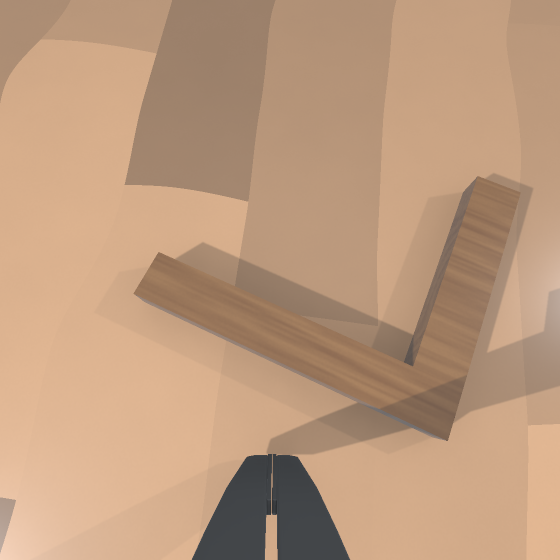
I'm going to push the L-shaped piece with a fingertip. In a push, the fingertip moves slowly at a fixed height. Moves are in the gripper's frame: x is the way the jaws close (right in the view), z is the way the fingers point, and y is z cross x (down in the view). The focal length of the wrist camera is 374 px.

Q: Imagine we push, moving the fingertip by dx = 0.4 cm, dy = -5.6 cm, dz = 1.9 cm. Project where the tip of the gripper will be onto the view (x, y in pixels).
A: [285, 287]

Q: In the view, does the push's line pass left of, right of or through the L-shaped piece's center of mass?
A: Left of it

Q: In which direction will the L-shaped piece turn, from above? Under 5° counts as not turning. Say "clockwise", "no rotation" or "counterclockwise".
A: clockwise

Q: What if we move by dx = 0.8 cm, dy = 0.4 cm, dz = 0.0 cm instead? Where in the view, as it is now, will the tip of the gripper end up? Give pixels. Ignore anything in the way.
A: [295, 472]

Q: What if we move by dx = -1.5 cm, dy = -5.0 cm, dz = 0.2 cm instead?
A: [227, 306]

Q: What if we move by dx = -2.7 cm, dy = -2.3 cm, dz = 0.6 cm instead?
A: [195, 384]
